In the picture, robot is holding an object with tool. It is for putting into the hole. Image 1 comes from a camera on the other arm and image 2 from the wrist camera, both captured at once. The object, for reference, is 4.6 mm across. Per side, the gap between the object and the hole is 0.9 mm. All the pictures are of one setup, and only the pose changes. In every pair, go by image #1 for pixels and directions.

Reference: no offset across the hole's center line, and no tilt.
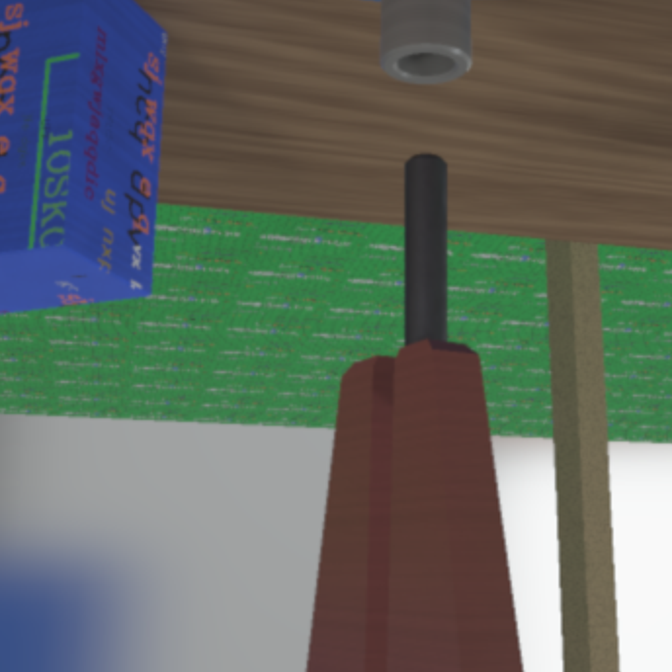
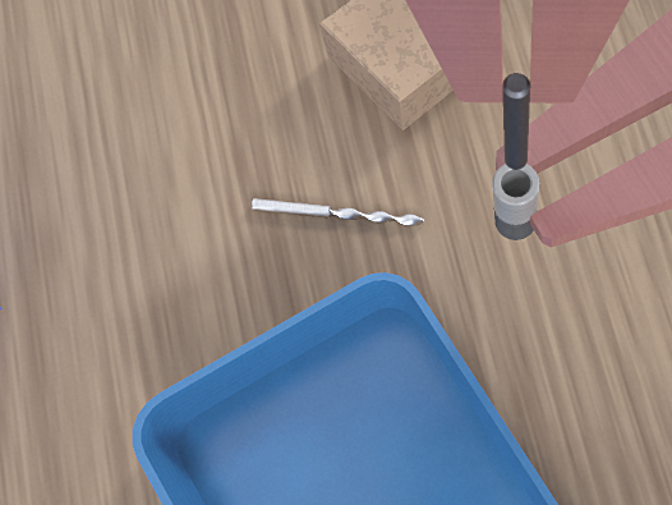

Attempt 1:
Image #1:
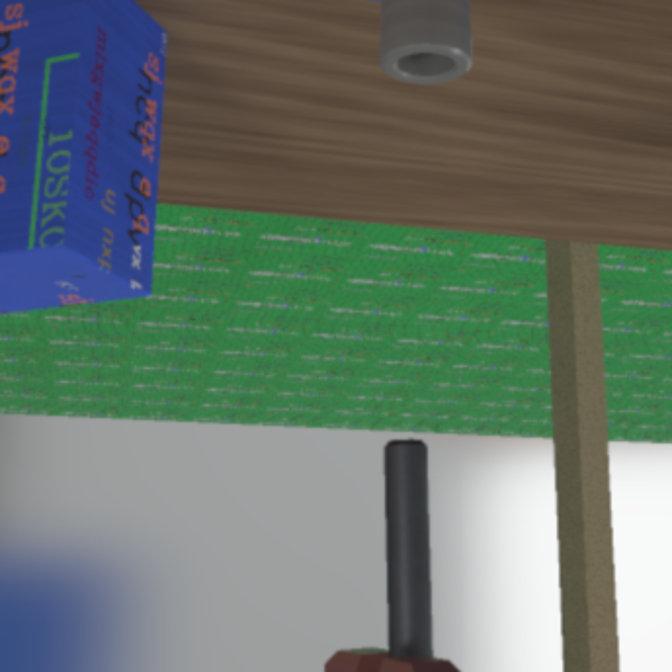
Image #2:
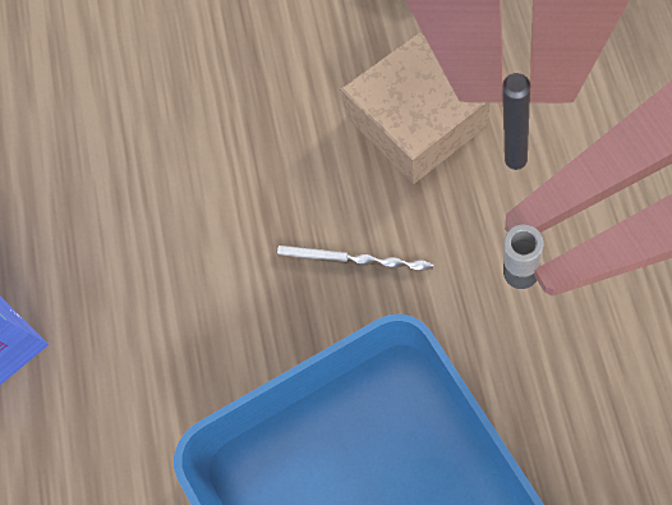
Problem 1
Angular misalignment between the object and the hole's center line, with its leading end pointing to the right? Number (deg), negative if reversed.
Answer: -2

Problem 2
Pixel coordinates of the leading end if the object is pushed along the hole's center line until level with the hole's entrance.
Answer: (406, 73)

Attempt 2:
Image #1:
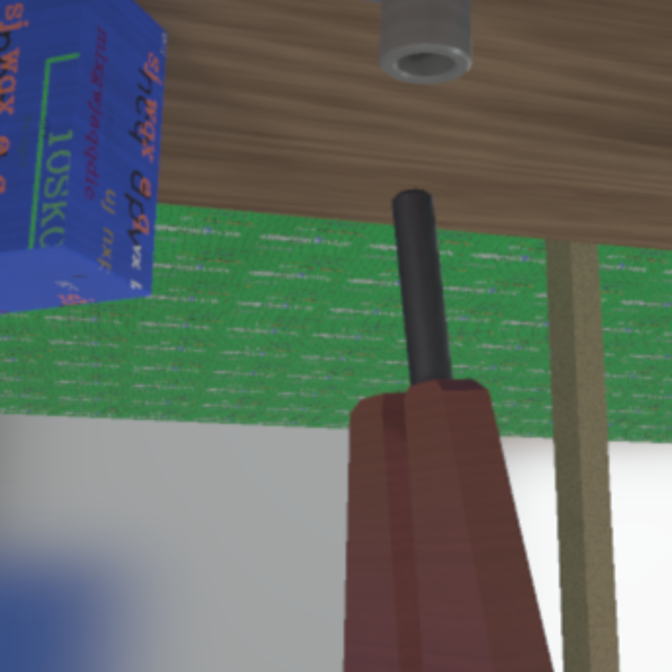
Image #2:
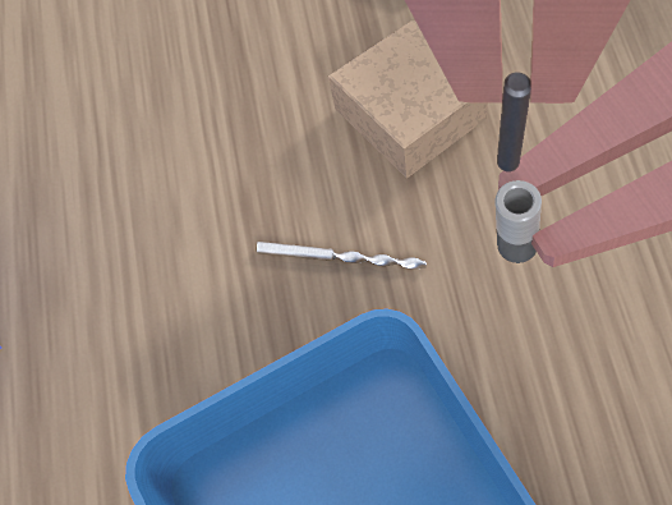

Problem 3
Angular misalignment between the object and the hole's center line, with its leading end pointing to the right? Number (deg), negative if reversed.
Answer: -6

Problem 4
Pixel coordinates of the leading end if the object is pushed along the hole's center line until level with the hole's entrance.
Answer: (411, 72)

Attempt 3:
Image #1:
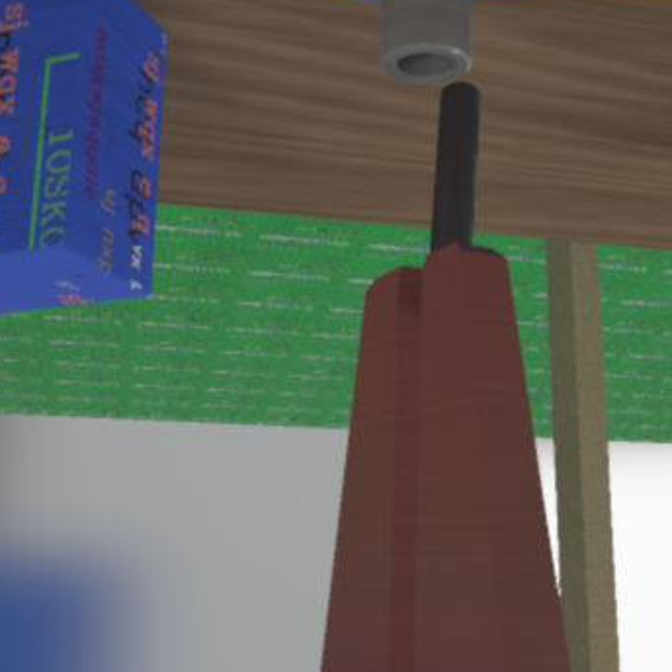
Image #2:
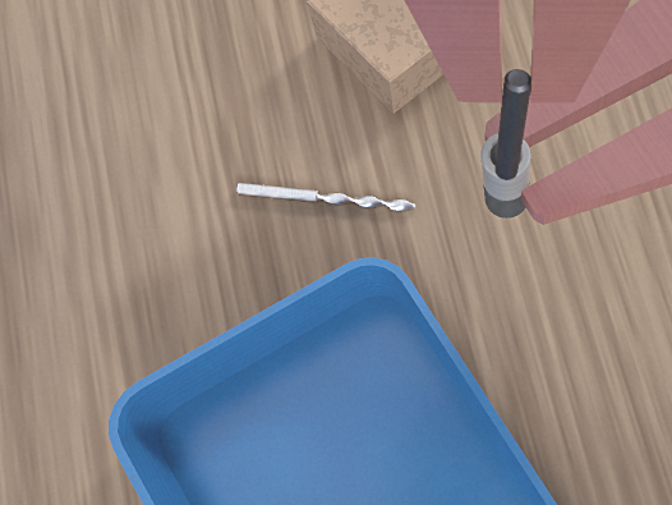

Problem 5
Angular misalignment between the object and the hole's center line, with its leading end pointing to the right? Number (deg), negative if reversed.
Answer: +4

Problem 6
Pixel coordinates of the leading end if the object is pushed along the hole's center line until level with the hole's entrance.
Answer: (461, 75)
